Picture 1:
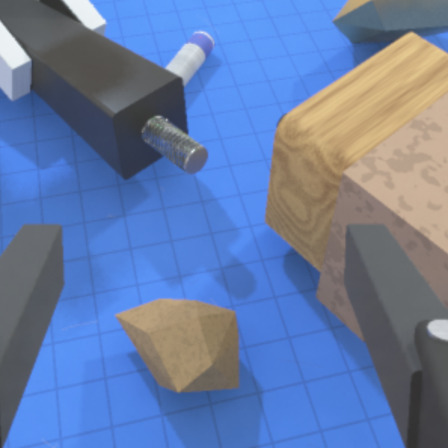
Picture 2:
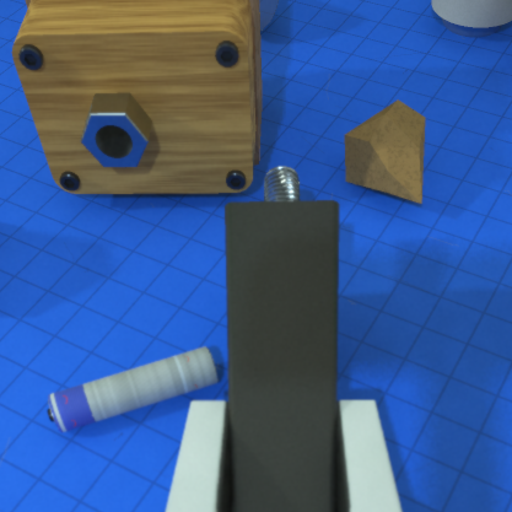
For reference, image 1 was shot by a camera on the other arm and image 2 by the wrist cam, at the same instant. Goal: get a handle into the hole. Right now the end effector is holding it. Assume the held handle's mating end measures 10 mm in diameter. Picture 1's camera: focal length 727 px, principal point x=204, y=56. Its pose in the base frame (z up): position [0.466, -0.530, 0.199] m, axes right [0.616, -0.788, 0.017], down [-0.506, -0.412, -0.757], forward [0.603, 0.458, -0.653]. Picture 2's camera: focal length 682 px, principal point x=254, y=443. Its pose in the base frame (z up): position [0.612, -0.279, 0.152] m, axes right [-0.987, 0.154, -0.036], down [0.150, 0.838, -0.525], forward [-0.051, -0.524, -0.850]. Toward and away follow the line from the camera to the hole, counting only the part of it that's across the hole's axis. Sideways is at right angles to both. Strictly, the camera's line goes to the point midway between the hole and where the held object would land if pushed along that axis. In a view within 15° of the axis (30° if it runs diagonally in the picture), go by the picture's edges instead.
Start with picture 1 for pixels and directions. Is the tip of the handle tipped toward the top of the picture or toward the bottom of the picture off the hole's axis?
up
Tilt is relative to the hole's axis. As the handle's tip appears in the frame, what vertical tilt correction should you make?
Tip tilted down
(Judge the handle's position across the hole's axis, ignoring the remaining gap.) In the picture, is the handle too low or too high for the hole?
It's too low in the picture.
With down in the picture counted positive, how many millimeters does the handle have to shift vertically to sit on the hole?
-41.3 mm
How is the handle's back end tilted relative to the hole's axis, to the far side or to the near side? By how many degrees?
far side, 5 degrees
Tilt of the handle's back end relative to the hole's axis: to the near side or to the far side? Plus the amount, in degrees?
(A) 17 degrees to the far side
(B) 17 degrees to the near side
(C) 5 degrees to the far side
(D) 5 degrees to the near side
C
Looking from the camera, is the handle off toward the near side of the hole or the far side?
Near side
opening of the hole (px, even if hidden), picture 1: x=331, y=102
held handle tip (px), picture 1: x=197, y=161
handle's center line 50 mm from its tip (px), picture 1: x=103, y=92
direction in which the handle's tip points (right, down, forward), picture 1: [0.67, 0.40, -0.63]
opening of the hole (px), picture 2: x=114, y=142
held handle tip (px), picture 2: x=281, y=178
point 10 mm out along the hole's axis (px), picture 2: x=108, y=164
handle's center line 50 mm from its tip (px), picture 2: x=282, y=330
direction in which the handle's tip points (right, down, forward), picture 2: [0.01, -0.91, 0.41]
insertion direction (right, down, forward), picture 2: [0.04, -0.85, 0.52]
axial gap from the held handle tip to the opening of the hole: 11.7 mm
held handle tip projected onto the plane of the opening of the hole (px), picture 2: x=282, y=152
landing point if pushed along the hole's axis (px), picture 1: x=222, y=184
